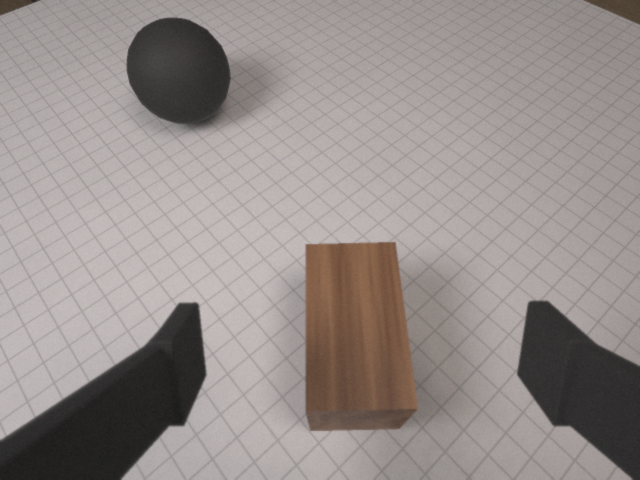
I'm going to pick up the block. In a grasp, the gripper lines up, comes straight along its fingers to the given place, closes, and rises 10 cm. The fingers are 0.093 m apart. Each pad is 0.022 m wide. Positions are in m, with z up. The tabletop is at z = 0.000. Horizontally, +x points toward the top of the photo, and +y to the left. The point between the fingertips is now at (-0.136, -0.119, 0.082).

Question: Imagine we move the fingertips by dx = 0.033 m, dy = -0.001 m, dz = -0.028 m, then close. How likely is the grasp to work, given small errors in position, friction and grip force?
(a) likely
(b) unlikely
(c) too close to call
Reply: c

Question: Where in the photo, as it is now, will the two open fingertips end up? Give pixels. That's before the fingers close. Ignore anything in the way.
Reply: (235, 281) and (473, 280)

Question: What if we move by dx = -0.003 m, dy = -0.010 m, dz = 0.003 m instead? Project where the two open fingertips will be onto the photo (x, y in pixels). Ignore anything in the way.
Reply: (234, 347) and (563, 346)

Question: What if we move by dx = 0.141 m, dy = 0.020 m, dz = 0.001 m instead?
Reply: (204, 48) and (401, 45)

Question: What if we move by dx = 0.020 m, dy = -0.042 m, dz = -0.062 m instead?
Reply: (340, 342) and (551, 341)

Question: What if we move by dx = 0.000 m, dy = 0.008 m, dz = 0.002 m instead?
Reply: (175, 338) and (496, 337)
